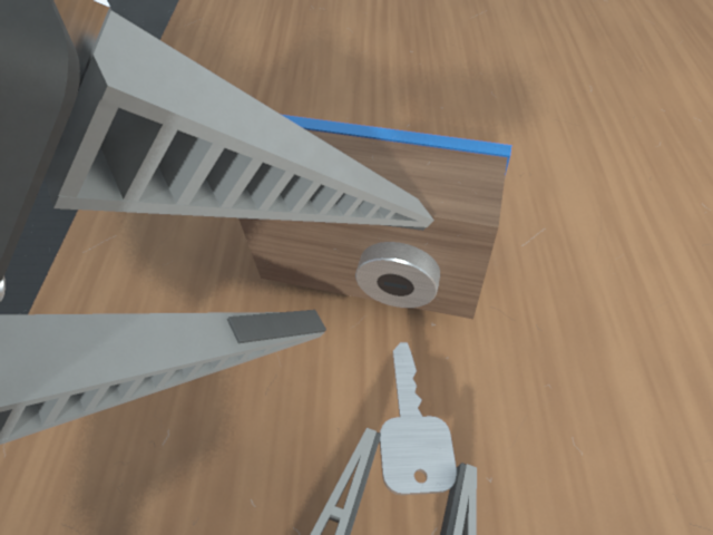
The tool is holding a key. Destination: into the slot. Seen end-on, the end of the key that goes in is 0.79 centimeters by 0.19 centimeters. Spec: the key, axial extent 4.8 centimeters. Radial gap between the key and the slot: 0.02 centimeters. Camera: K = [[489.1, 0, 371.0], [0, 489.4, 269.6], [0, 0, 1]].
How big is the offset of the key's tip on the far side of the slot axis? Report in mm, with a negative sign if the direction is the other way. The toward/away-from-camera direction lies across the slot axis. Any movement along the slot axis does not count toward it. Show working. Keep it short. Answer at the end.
Tip at (403, 343), slot at (395, 285)
Gap along the axis ≈ 20.1 mm
Pushed straight in, it lands at (414, 296)
Its miss has a component of 5.9 px away from the camera
Scale that way ≈ 1.49 px/mm
Offset = 5.9 / 1.49 = 4.0 mm
Final answer: +4.0
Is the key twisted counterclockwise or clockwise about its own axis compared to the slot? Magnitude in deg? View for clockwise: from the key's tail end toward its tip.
8° clockwise
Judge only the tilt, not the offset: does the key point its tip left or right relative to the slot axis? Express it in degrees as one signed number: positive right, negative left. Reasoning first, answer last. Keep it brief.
Tip at (403, 343)
30 mm back along its center line: (414, 431)
If it were straight, that would be at (383, 428)
The difference has a component of 30.2 px right
At about 3.25 px/mm, that's 30.2 / 3.25 = 9.3 mm
Its tail end leans asin(9.3 / 30) = 18° that way, so its tip points left
Final answer: -18
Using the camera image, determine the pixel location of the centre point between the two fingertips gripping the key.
(418, 451)
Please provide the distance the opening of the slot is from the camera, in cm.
17.8 cm
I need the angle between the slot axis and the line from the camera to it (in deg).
57
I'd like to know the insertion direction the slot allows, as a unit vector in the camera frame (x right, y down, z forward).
[0.24, -0.79, 0.56]
